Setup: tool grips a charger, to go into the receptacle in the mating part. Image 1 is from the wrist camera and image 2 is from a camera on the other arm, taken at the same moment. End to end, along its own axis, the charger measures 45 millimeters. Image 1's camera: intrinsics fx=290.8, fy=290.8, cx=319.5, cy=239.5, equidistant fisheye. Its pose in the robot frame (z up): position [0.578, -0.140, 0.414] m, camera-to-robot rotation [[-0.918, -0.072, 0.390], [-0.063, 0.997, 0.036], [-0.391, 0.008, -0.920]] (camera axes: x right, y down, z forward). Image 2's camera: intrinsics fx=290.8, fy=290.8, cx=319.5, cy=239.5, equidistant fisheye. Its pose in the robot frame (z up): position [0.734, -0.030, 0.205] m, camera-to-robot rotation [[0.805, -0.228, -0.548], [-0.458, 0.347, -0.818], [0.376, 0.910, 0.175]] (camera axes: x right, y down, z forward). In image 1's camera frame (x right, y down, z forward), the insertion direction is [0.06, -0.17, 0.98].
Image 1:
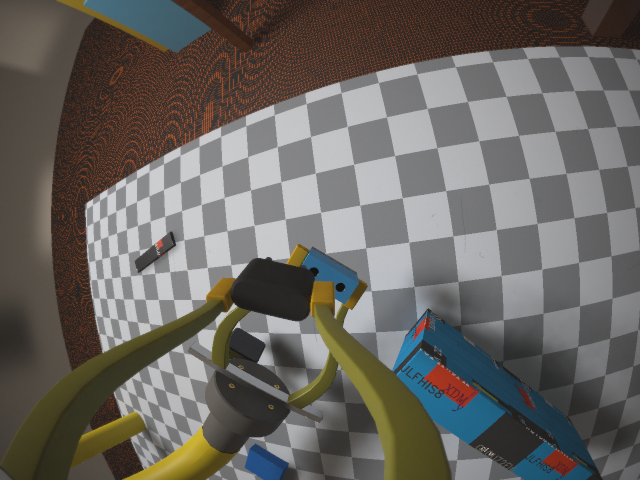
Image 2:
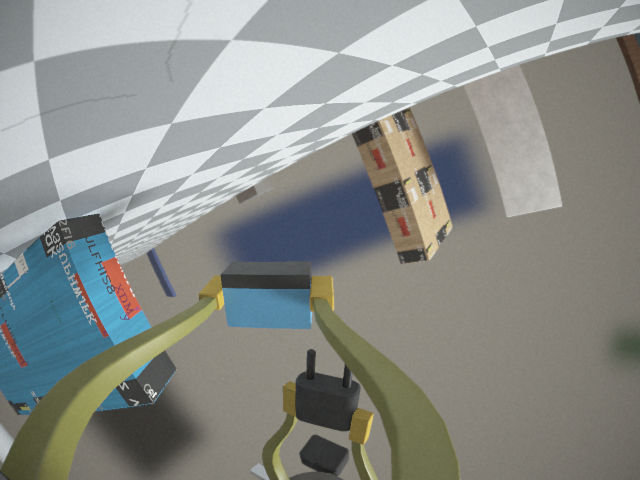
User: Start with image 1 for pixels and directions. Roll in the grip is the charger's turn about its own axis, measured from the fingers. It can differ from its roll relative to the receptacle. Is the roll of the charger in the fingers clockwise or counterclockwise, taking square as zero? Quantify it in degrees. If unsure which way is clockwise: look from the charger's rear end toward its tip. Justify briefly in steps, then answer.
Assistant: Across its tip, its midline runs from [265, 259] to [306, 269]
Square in the fingers, that would run from [264, 263] to [307, 264]
So it's rolled about 12° clockwise
So: Clockwise, 12°
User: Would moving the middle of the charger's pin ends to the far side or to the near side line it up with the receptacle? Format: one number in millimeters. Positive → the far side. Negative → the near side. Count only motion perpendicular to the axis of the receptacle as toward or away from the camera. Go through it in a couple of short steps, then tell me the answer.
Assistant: Image 1: tip at [285, 264], receptacle at [327, 279]
Image 2: tip at [330, 354], receptacle at [271, 318]
Let g be the gap along the axis, d the offset away from image 1's camera, and s the offset to the right in image 1
s ≈ -25.3 mm
In image 1 it looks -5.4 mm out along the axis: 0.31 g + 0.93 d + 0.22 s = -5.4
In image 2 it looks 20.0 mm out along the axis: 0.88 g + 0.44 d - 0.18 s = 20.0
Solving: g = 21.0 mm, d = -6.8 mm
So: 6.8
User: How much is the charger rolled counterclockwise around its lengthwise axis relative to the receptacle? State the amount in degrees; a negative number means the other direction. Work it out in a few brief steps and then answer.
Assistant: Across its tip, its midline runs from [265, 259] to [306, 269]
Matched to the receptacle, that would run from [267, 253] to [304, 274]
So it's rolled about 18° counterclockwise
So: 18
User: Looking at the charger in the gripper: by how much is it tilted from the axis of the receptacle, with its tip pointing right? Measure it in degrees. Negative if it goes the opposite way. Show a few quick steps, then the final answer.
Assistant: Tip at [285, 264]
30 mm back along its center line: [276, 286]
If it were straight, that would be at [274, 281]
The difference has a component of 3.5 px right
At about 2.26 px/mm, that's 3.5 / 2.26 = 1.5 mm
Its rear end leans asin(1.5 / 30) = 3° that way, so its tip points left
So: -3
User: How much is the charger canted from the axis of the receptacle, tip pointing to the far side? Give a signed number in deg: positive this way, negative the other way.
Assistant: -4
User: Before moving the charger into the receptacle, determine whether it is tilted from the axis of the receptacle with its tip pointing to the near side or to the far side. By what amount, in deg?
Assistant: Near side, 4°
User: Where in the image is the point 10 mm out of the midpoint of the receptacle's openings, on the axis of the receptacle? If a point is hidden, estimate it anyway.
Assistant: [326, 285]
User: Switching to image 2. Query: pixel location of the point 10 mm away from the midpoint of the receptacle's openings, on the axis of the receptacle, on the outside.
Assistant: [273, 337]
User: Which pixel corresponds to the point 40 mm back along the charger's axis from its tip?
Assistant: [325, 413]
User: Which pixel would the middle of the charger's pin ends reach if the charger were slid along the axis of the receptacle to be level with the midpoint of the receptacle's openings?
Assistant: [330, 317]
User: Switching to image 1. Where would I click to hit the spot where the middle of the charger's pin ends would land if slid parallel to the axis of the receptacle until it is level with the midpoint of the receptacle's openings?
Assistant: [291, 255]
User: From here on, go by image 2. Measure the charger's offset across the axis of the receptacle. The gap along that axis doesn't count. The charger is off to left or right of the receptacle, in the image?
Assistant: Right
